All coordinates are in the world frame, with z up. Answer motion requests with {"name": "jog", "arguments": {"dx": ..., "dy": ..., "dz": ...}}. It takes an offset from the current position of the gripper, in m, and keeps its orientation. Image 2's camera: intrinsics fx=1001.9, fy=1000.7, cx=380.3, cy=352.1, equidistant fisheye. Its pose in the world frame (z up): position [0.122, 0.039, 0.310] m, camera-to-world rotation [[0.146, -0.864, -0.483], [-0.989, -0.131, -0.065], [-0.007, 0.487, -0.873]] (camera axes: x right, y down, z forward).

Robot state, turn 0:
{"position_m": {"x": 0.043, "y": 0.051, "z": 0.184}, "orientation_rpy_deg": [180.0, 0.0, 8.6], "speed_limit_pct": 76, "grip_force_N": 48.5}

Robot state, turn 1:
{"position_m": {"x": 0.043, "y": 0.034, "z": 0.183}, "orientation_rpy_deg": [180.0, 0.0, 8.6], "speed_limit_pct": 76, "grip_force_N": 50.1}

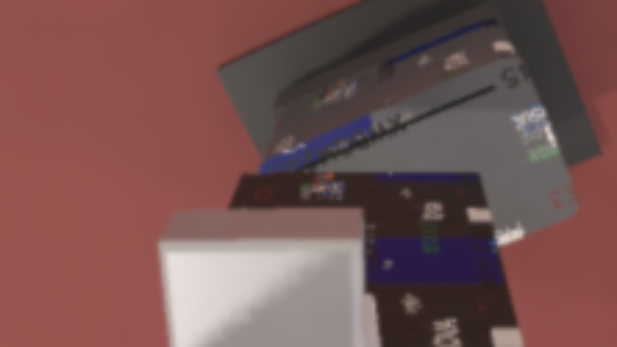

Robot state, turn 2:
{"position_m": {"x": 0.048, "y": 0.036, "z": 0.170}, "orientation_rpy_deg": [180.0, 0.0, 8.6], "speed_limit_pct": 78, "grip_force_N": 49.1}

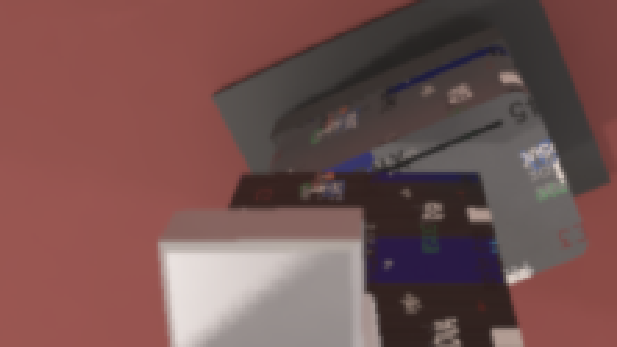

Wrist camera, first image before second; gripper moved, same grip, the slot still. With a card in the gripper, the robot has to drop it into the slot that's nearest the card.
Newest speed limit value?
78%

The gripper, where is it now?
{"x": 0.048, "y": 0.036, "z": 0.170}

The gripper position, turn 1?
{"x": 0.043, "y": 0.034, "z": 0.183}
